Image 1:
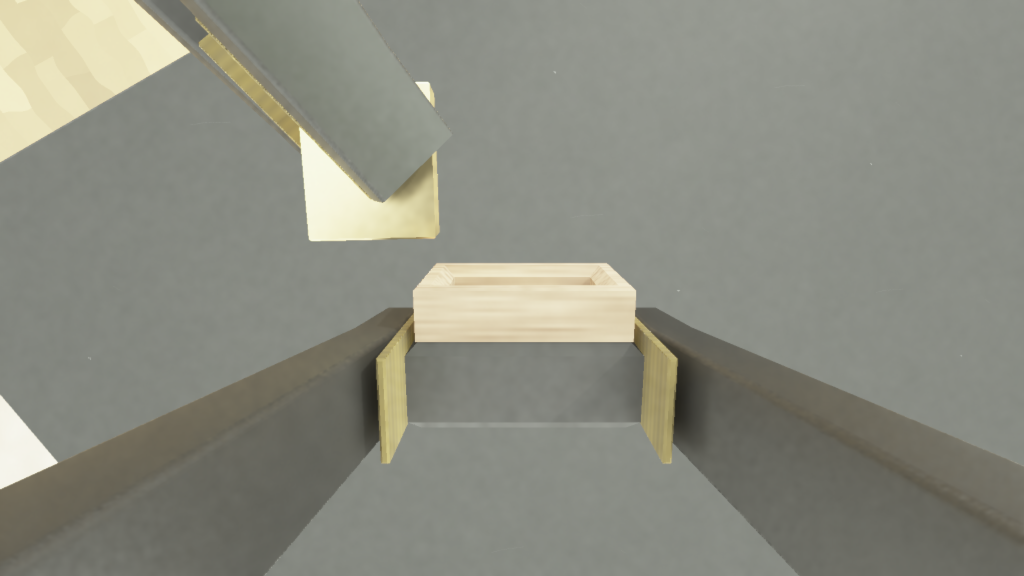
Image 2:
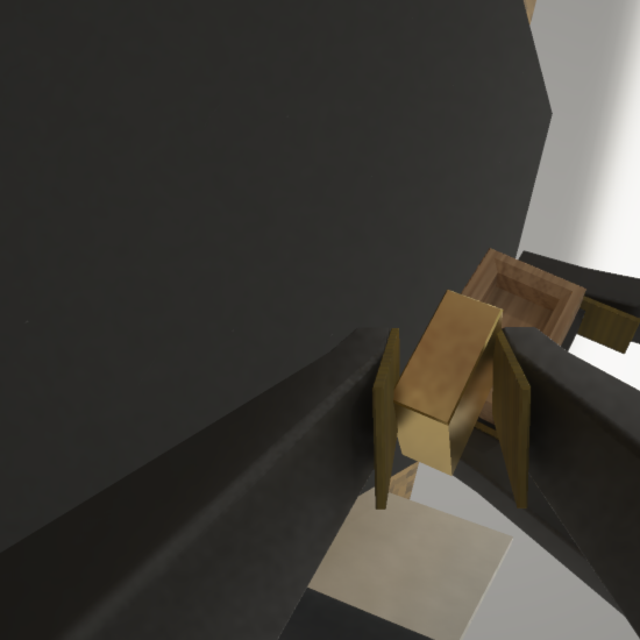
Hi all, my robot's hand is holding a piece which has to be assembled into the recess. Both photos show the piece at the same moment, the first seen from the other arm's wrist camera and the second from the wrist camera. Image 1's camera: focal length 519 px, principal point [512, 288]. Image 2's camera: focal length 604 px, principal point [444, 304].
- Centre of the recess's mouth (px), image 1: [523, 274]
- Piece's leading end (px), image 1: [378, 237]
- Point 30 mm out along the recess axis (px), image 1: [523, 98]
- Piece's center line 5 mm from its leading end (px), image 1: [376, 208]
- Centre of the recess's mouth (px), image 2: [503, 325]
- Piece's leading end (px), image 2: [451, 414]
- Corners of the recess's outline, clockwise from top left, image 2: [498, 267], [561, 294], [510, 392], [442, 359]
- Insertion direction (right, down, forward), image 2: [0.00, 0.53, 0.85]
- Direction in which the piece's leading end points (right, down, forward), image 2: [0.03, 0.53, 0.85]
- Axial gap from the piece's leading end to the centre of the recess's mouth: 6.8 mm
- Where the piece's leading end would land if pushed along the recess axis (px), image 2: [450, 427]
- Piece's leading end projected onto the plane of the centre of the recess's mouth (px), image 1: [380, 275]
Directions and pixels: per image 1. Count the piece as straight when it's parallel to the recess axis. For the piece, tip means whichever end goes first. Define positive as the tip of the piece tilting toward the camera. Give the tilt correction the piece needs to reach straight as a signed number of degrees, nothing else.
-2
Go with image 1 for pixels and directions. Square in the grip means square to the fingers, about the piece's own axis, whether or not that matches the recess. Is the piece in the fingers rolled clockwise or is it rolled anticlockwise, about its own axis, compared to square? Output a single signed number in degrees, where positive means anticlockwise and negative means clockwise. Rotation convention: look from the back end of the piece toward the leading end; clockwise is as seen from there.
-25
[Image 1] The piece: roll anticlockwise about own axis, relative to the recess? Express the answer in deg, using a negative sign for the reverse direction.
4
